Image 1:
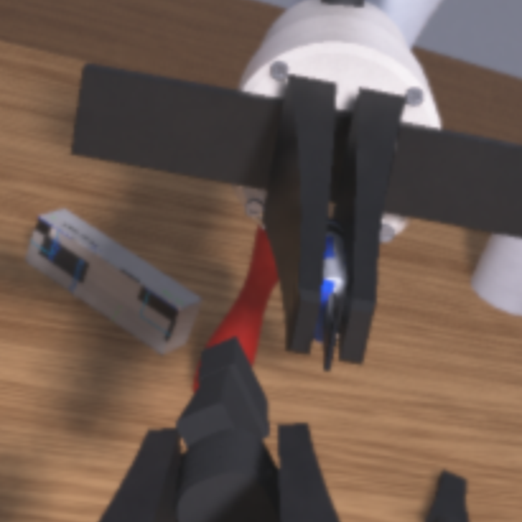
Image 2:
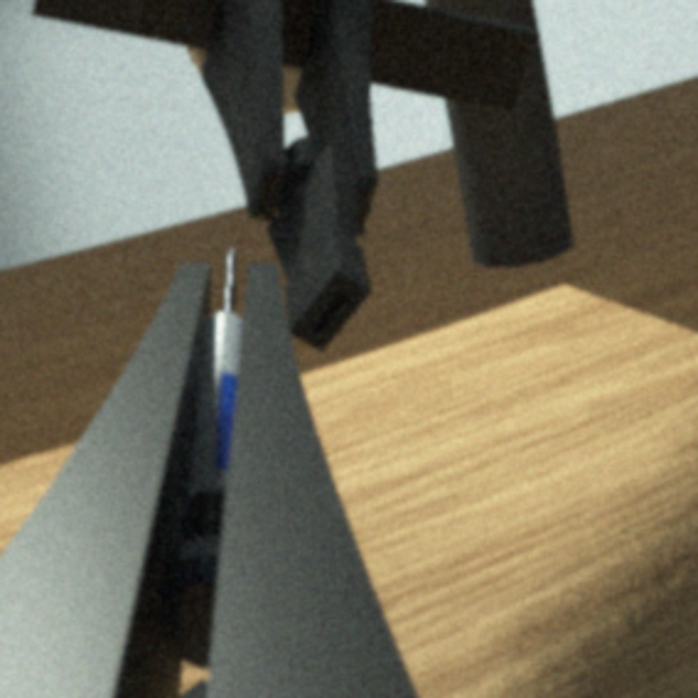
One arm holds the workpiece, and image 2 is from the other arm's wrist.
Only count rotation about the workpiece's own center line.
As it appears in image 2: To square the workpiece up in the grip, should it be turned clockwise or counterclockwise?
Counterclockwise
